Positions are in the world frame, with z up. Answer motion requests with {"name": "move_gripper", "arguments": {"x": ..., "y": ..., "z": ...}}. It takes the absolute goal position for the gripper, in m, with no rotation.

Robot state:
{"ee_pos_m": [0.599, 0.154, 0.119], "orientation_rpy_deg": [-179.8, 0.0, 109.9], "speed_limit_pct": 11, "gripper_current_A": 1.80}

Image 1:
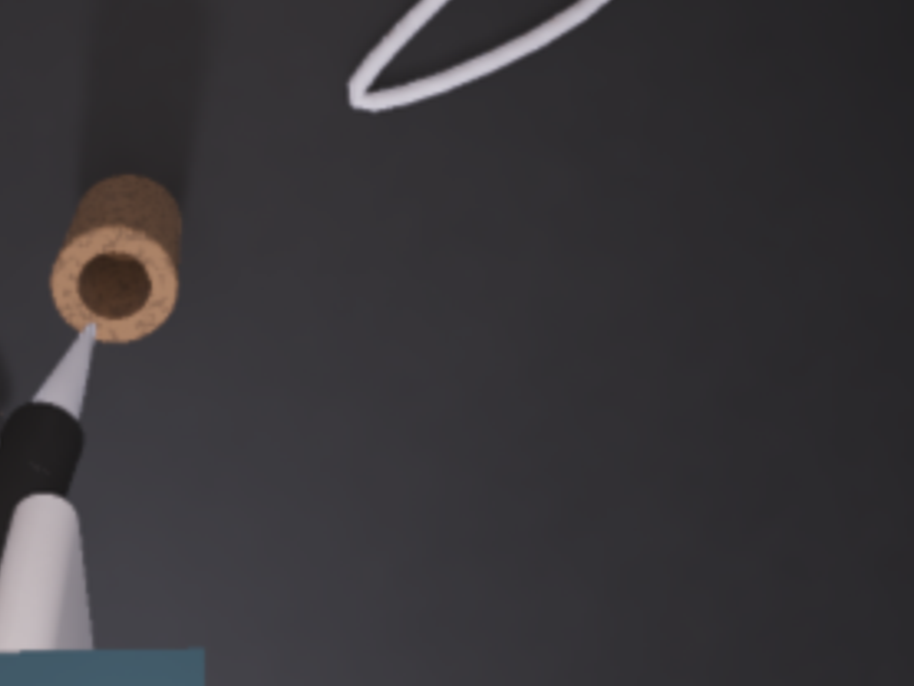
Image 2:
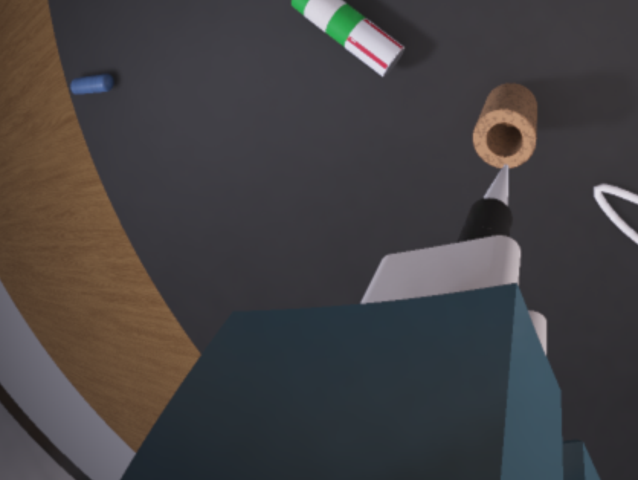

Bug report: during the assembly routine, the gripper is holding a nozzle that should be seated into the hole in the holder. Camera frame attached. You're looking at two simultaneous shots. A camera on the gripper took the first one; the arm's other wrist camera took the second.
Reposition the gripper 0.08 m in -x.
{"name": "move_gripper", "arguments": {"x": 0.519, "y": 0.154, "z": 0.119}}
